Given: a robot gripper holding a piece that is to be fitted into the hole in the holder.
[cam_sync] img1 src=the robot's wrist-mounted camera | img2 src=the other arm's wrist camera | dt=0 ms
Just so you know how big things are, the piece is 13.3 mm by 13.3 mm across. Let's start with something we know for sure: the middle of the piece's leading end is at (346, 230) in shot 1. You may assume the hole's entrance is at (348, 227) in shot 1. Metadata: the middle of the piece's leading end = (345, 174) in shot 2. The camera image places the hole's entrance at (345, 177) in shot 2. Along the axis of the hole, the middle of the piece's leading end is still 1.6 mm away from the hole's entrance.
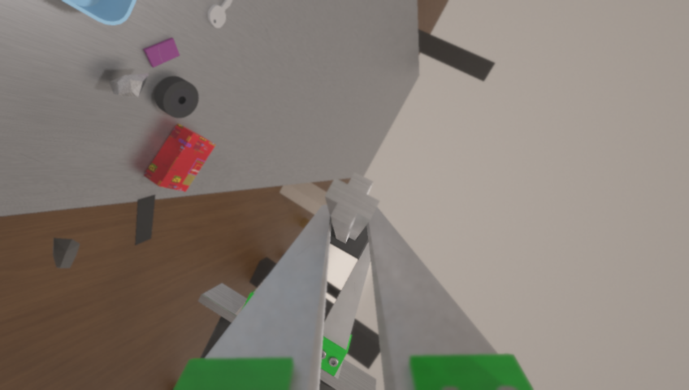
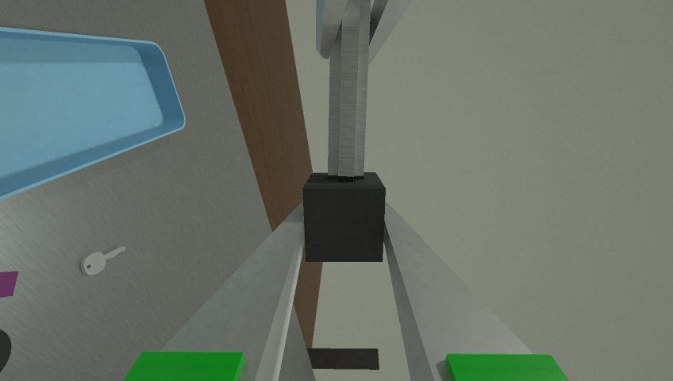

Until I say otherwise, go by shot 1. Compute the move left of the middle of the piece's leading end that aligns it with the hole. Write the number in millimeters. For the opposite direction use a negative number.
-1.0
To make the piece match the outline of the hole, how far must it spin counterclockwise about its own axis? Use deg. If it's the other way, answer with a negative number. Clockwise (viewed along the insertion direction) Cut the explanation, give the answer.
-1
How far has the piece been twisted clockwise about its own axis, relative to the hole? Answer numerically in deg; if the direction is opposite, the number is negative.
-1
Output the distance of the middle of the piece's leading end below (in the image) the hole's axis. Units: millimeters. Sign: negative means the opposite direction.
1.7
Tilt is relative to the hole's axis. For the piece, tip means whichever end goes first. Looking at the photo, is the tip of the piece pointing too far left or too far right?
It's pointing too far left.
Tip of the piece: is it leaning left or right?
Left.
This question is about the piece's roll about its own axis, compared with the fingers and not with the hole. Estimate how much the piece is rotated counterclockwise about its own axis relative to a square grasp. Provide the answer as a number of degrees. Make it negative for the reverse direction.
-29
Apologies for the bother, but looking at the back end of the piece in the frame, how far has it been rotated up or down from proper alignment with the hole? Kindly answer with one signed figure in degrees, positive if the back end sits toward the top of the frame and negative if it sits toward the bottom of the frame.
+5°
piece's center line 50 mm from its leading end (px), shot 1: (349, 216)
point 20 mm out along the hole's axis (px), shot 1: (346, 226)
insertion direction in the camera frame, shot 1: [0.06, 0.14, 0.99]
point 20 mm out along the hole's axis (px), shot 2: (345, 124)
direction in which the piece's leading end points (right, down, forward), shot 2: [-0.03, 0.99, 0.15]
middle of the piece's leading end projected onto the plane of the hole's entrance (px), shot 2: (345, 178)
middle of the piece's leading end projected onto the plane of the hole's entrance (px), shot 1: (346, 230)
